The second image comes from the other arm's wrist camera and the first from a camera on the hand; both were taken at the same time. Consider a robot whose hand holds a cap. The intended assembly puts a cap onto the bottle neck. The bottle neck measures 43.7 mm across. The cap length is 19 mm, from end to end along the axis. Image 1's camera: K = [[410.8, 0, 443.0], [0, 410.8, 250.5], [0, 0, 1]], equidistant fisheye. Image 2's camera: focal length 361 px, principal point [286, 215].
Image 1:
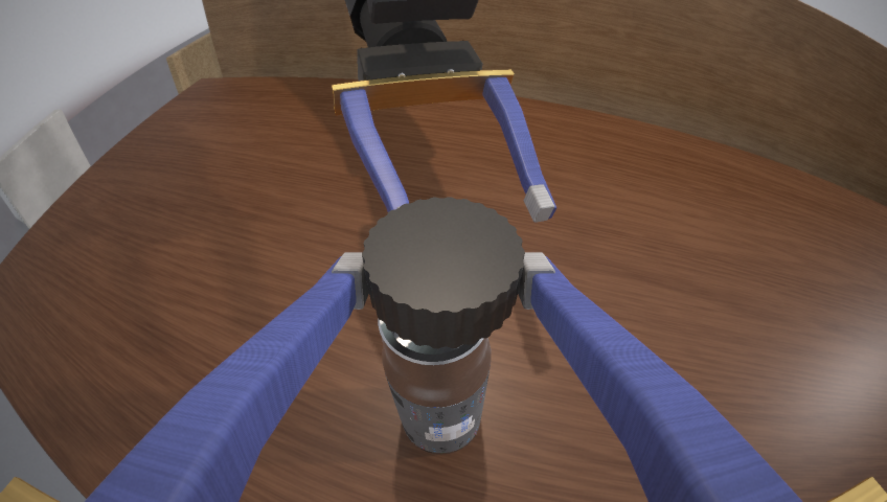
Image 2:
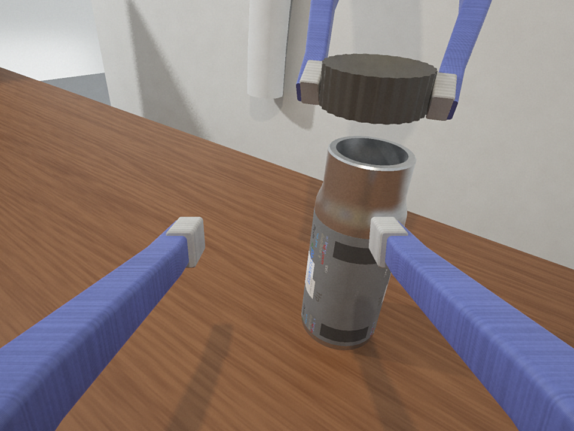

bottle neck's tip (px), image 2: [371, 150]
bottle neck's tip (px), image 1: [433, 313]
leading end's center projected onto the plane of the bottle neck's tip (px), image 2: [363, 147]
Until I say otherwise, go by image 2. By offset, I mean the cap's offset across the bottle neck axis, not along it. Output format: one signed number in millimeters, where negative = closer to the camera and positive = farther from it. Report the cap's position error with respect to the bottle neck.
3
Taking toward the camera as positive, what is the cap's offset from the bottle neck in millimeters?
-3 mm
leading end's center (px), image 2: [371, 106]
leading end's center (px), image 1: [443, 285]
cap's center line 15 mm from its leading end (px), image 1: [443, 255]
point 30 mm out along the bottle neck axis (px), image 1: [429, 262]
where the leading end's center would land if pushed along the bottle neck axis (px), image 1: [444, 318]
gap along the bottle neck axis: 21 mm
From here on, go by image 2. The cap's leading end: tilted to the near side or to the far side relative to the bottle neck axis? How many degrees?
far side, 2 degrees
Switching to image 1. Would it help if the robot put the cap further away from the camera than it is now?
Yes
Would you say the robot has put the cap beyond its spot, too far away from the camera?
No
